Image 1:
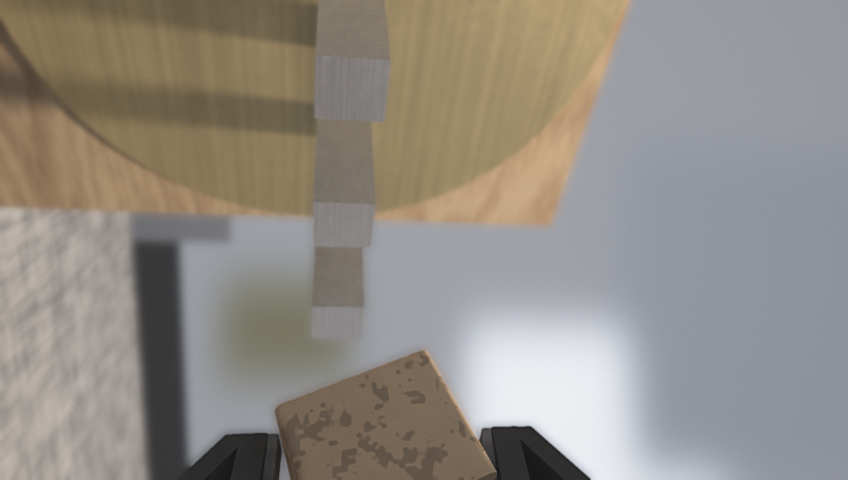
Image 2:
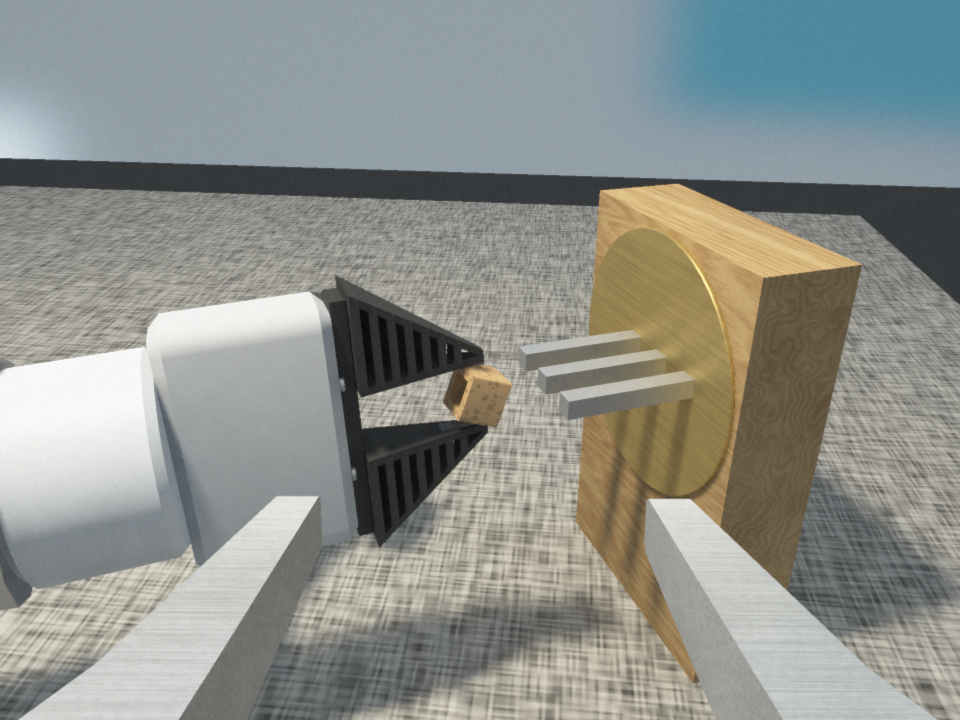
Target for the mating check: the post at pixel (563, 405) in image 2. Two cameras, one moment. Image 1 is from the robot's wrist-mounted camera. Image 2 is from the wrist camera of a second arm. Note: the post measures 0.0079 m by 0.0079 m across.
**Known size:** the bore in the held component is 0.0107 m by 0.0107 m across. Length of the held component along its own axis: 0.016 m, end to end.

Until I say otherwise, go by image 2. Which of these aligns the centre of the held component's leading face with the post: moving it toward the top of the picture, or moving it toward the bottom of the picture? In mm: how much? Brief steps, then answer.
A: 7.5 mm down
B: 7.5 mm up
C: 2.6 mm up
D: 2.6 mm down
Leading end at (495, 396), post at (563, 405)
Gap along the axis ≈ 22.5 mm
Pushed straight on, it lands at (551, 387)
Its miss has a component of 20.1 px toward the top of the picture
Scale that way ≈ 2.68 px/mm
Offset = 20.1 / 2.68 = 7.5 mm
Answer: A

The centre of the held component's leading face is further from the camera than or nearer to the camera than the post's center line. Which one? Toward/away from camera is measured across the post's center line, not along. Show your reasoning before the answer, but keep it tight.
Image 2: leading end at (495, 396), post at (563, 405)
Image 1: leading end at (354, 414), post at (337, 323)
Let g be the gap along the axis, d the offset away from image 2's camera, and s the offset downward in image 2
s ≈ -7.5 mm
In image 2 it looks 24.2 mm out along the axis: 0.92 g + 0.38 d + 0.01 s = 24.2
In image 1 it looks 10.5 mm out along the axis: 0.79 g - 0.54 d + 0.31 s = 10.5
Solving: g = 22.6 mm, d = 9.3 mm
Answer: Further

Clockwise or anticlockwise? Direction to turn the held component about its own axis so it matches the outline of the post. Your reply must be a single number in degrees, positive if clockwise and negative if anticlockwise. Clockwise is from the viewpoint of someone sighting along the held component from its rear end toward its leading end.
5

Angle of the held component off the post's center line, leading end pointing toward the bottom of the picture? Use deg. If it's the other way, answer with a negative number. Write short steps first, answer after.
Leading end at (495, 396)
10 mm back along its center line: (471, 392)
If it were straight, that would be at (469, 401)
The difference has a component of 8.3 px toward the top of the picture
At about 2.73 px/mm, that's 8.3 / 2.73 = 3.0 mm
Its rear end leans asin(3.0 / 10) = 17° that way, so its leading end points toward the bottom of the picture
Answer: 17

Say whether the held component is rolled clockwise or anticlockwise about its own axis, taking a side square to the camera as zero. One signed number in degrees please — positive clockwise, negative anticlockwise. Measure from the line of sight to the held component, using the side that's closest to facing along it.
18

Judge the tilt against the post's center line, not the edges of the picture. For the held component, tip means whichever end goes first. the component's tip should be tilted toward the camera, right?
yes

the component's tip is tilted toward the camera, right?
no

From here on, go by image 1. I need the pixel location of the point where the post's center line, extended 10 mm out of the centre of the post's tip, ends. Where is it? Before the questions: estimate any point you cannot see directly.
(337, 379)

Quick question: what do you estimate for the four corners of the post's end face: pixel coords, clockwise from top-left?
(311, 306), (365, 307), (361, 339), (310, 339)

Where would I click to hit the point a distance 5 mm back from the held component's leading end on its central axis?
(371, 451)

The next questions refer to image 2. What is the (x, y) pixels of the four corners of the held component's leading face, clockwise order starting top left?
(493, 366), (513, 383), (497, 428), (479, 409)

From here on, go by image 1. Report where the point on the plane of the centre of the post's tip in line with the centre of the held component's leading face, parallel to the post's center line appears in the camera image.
(352, 272)
